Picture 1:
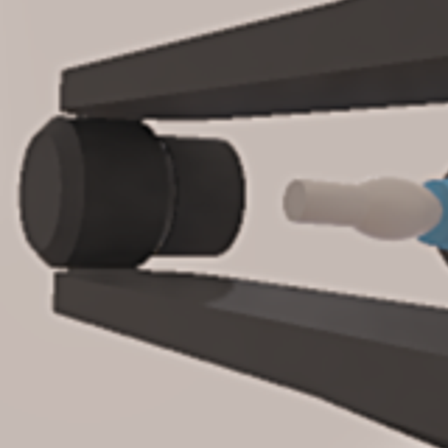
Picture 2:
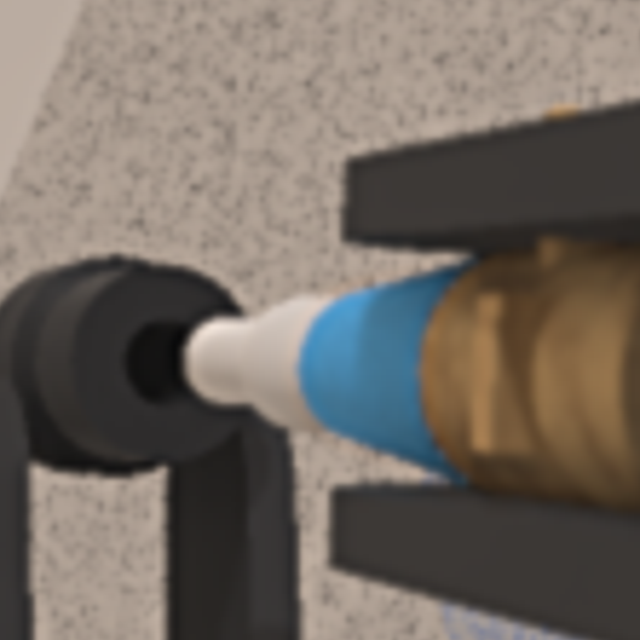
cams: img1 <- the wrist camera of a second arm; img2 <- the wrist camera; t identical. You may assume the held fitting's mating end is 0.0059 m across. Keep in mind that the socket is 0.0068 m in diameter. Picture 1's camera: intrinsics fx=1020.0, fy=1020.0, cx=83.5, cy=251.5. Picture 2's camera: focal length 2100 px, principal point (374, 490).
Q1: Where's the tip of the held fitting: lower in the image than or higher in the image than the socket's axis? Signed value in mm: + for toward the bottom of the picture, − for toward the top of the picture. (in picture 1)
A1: 0.0
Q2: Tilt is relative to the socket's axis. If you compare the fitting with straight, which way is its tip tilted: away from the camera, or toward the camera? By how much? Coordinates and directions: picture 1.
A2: Away from the camera, 2 degrees
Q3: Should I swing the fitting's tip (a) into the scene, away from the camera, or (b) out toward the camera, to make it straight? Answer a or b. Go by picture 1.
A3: b
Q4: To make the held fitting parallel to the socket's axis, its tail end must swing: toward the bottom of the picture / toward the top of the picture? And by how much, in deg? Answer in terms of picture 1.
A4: 3° up
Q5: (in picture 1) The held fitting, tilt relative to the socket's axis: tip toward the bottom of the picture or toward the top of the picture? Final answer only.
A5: up
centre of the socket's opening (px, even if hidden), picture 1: (214, 197)
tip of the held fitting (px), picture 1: (294, 200)
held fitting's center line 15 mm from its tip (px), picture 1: (388, 208)
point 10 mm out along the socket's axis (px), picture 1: (280, 200)
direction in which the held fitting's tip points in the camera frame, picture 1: [-0.93, -0.06, -0.36]
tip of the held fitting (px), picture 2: (222, 361)
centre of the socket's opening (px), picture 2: (166, 362)
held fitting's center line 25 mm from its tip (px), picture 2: (385, 368)
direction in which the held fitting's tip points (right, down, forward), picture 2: [-0.46, -0.07, 0.88]
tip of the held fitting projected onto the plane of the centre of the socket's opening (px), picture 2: (166, 365)
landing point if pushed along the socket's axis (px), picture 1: (215, 197)
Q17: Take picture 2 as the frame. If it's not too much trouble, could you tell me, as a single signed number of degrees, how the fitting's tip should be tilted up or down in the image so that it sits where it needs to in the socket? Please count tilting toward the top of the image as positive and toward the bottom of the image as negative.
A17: -3°
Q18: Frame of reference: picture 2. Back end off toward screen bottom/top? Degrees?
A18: Toward screen bottom, 3°
